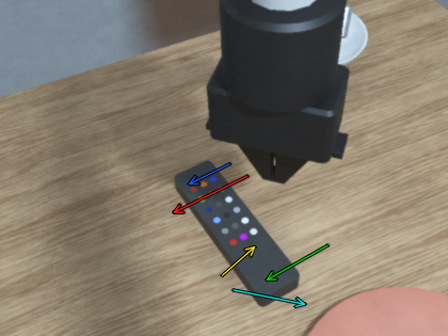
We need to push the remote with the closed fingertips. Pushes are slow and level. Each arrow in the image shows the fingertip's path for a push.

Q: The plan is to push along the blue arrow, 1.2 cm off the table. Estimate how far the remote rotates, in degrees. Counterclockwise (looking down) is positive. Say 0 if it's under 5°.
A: 20
